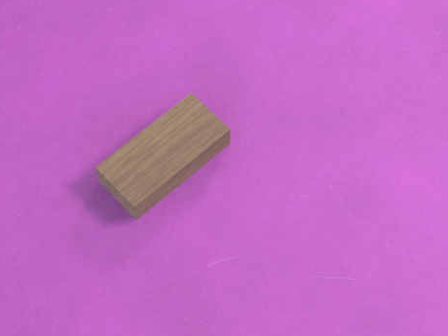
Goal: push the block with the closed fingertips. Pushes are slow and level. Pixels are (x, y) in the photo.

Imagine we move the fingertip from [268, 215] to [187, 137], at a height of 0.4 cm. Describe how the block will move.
It slides, and turns counterclockwise by about 45° (seen from above).
